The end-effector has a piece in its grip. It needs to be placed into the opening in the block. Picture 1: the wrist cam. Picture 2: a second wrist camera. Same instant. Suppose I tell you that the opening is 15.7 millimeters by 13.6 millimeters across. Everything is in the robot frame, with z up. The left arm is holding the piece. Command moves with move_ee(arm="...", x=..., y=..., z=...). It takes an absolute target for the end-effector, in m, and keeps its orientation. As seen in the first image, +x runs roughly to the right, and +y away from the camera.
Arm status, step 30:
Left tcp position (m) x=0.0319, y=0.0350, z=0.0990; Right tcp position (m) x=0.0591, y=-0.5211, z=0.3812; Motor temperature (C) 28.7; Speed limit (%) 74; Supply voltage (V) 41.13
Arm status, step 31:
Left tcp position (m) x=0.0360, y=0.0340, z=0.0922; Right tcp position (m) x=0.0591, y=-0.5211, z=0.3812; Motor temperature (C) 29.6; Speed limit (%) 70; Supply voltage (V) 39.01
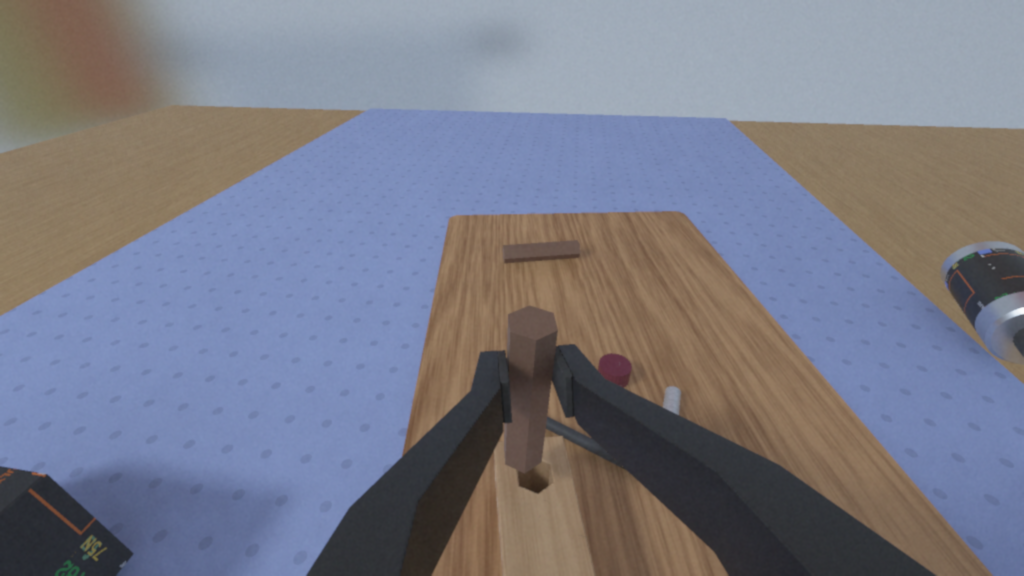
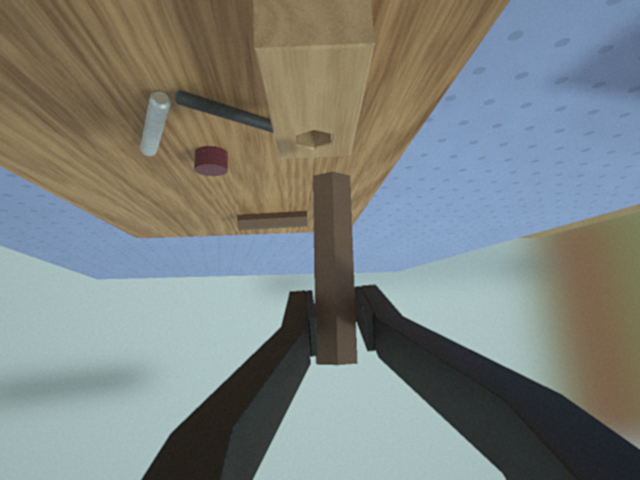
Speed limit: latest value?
70%

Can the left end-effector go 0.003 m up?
move_ee(arm="left", x=0.0360, y=0.0340, z=0.0952)

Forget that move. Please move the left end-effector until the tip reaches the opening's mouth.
move_ee(arm="left", x=0.0414, y=0.0355, z=0.0757)
